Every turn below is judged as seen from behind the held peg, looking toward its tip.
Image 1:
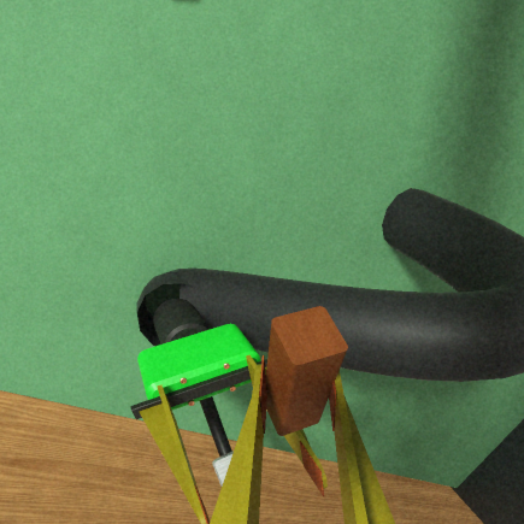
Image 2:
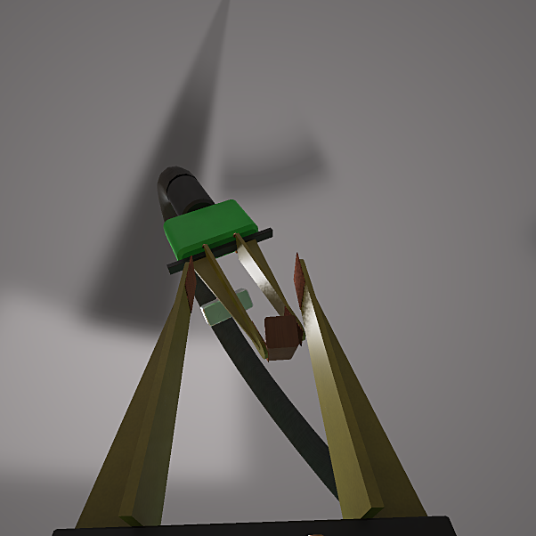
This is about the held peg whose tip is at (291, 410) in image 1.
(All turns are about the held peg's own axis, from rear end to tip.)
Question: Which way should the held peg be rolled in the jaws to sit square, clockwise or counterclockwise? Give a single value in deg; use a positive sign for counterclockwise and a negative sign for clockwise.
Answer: -22
